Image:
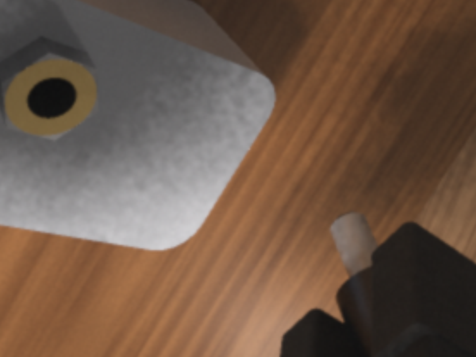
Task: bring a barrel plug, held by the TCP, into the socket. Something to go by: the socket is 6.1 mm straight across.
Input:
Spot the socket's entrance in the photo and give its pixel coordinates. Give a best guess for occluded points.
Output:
(52,98)
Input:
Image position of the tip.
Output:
(346,219)
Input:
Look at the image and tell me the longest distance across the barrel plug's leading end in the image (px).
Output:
26 px
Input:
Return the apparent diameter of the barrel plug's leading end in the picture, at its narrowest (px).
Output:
13 px
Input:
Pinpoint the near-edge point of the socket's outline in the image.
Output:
(38,81)
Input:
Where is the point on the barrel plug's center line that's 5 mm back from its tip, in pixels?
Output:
(358,248)
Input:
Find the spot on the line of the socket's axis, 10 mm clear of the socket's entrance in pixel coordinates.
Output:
(71,138)
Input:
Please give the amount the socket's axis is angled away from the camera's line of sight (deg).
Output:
32°
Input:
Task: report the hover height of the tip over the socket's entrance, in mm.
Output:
18.2 mm
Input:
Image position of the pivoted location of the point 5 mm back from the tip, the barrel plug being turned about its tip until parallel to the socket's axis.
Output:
(364,241)
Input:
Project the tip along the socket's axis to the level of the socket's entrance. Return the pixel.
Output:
(289,153)
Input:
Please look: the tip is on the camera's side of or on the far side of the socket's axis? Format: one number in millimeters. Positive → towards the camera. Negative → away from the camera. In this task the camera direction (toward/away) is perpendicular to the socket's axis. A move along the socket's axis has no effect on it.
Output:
-32.8
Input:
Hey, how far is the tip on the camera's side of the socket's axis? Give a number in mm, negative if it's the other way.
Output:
-32.8
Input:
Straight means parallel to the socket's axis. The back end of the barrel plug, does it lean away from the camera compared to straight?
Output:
Yes
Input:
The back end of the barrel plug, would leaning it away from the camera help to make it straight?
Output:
No
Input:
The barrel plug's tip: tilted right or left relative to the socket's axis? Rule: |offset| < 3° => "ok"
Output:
right
